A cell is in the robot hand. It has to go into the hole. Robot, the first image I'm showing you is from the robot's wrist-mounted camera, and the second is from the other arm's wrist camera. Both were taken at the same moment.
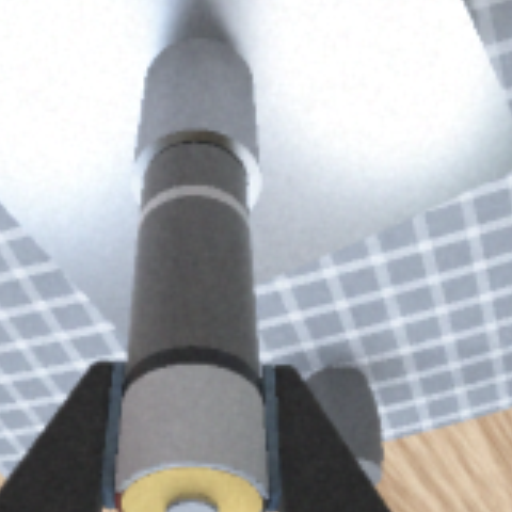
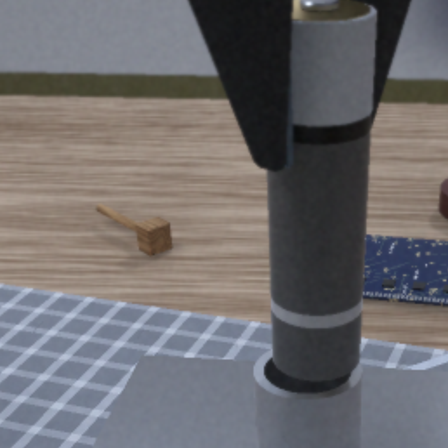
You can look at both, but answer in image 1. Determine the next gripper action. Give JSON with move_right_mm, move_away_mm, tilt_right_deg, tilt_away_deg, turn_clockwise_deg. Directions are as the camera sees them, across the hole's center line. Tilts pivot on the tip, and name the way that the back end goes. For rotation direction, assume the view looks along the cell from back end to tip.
{"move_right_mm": 0.3, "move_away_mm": 2.1, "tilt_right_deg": -1, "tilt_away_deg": 2, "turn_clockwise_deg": 0}
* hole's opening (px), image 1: (196, 183)
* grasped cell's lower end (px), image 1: (194, 185)
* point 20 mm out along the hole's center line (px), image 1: (194, 258)
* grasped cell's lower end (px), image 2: (316, 358)
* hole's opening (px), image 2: (307, 369)
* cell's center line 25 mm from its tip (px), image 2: (317, 245)
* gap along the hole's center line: 3 mm
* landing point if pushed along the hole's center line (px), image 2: (316, 372)
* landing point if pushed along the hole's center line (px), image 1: (194, 173)
